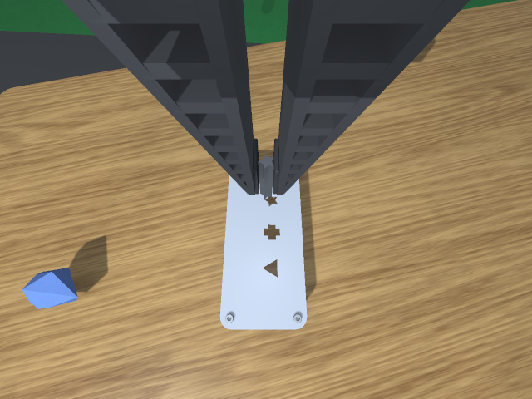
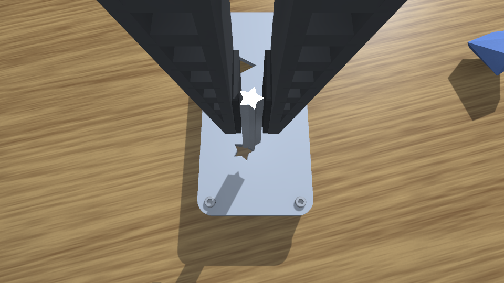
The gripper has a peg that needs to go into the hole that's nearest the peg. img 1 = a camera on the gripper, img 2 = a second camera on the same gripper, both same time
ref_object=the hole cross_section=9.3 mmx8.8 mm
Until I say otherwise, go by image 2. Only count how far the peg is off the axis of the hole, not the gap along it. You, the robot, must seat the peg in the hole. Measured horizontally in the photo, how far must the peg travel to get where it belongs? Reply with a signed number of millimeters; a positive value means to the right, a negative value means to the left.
-3.5 mm
